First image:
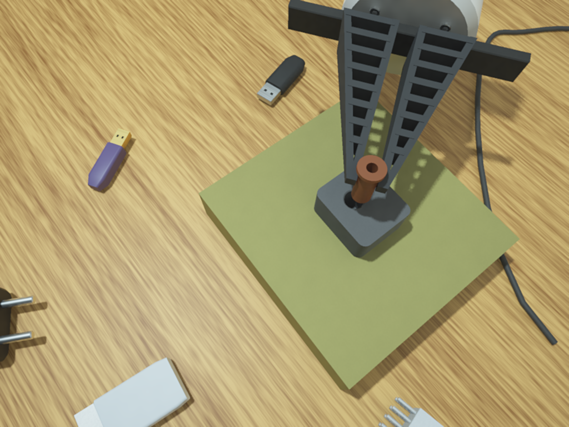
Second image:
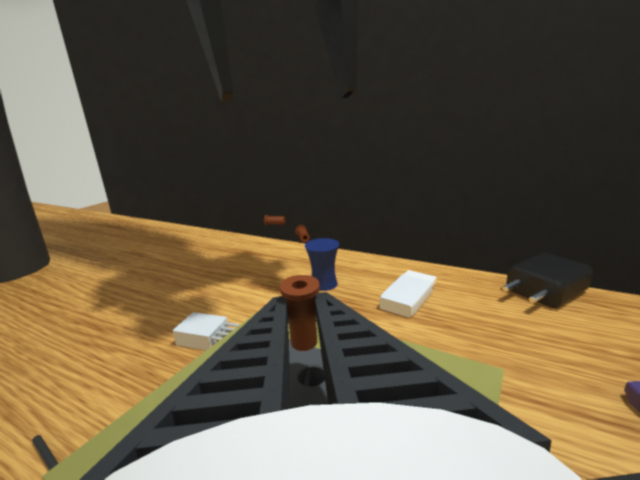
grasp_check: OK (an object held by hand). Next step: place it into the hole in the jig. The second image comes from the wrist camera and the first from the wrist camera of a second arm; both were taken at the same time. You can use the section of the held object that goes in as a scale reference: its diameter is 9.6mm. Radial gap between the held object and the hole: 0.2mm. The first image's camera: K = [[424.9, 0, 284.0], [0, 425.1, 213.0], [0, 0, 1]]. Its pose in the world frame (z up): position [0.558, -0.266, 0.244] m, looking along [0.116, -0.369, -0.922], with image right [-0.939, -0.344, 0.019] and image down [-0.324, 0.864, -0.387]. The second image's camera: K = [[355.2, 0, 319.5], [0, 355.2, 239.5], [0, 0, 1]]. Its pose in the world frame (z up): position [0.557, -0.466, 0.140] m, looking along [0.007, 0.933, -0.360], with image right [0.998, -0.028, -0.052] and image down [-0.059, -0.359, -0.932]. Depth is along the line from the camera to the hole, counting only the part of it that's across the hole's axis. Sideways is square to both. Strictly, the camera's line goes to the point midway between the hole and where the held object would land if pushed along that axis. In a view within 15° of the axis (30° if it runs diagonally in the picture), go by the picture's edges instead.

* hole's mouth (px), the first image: [354, 199]
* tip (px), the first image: [361, 194]
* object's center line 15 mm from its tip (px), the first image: [367, 178]
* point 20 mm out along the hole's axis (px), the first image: [361, 181]
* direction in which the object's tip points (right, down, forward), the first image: [-0.03, 0.43, 0.90]
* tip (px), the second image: [304, 341]
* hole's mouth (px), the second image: [312, 375]
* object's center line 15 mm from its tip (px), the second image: [301, 306]
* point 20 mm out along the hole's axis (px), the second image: [308, 328]
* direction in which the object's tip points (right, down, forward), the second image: [0.05, 0.91, 0.41]
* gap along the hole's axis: 12.7 mm
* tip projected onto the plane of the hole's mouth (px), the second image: [306, 370]
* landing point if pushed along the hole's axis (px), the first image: [356, 205]
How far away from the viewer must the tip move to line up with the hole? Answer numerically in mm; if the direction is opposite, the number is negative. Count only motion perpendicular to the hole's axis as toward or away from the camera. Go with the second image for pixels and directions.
-2.8
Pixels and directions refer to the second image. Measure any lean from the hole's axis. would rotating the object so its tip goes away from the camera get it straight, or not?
no
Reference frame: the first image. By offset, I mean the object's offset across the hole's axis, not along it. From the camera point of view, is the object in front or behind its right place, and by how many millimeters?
In front, 2.5 mm
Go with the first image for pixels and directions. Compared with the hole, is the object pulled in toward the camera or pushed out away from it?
Pulled in
